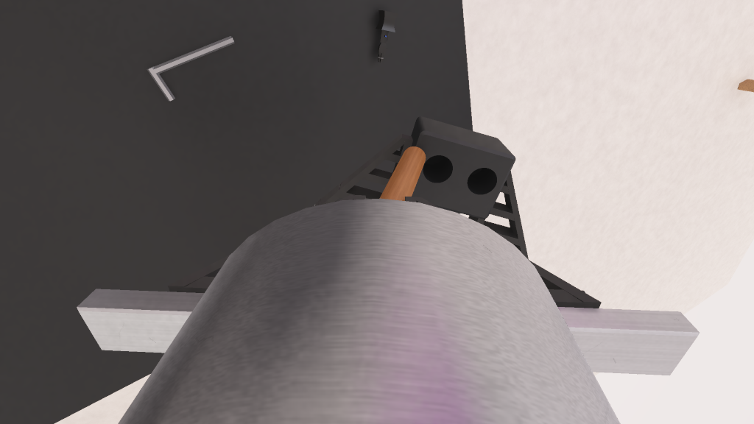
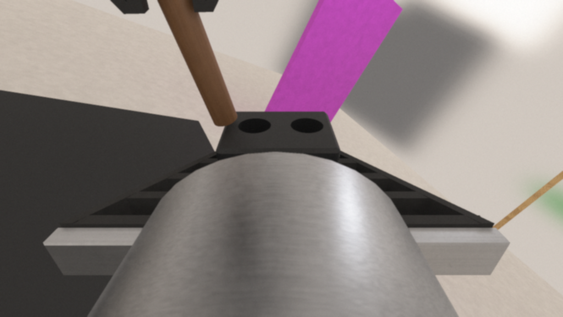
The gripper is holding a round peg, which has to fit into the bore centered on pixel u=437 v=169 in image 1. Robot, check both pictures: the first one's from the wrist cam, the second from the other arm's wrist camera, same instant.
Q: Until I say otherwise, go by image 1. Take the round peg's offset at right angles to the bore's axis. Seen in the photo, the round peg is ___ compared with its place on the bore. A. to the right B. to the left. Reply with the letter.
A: B
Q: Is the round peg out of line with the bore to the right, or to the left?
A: left
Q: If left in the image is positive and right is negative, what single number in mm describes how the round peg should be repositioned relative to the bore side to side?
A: -8.3 mm
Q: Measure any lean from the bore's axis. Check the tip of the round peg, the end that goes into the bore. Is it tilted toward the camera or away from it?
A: Toward the camera
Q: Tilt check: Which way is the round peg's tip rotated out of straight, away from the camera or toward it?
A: The tip is rotated 2° toward the camera.
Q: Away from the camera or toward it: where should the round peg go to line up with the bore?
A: Away from it
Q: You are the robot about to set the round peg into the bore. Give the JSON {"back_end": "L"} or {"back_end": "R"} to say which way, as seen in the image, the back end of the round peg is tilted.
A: {"back_end": "L"}
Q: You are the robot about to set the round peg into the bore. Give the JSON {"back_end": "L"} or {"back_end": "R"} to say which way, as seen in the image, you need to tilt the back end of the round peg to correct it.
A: {"back_end": "R"}
